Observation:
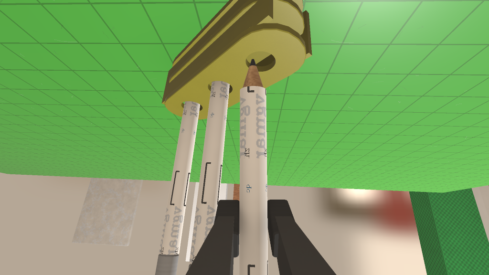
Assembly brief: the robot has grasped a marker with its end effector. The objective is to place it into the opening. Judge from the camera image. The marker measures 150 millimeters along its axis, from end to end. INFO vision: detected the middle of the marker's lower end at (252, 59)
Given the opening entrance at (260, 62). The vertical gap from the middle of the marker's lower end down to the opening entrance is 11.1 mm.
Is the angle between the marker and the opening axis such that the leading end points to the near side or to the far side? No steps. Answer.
near side
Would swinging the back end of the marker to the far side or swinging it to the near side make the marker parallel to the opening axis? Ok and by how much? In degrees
near side, 15°
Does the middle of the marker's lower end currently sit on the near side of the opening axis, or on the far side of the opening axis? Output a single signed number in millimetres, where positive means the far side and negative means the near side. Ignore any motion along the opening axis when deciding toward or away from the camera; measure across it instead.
-14.9
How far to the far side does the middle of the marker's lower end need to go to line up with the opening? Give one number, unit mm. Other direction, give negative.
14.9
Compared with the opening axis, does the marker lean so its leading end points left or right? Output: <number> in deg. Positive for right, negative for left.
-2
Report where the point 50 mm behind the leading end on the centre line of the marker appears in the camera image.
(253, 169)
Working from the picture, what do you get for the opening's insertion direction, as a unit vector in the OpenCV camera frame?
[0.05, -0.93, 0.36]
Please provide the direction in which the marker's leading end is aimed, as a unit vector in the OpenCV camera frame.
[0.00, -0.99, 0.12]
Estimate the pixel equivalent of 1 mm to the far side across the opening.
1.3
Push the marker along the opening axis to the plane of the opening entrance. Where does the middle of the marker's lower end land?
(253, 40)
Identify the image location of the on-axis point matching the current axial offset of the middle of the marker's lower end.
(260, 79)
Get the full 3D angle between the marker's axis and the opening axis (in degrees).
15°
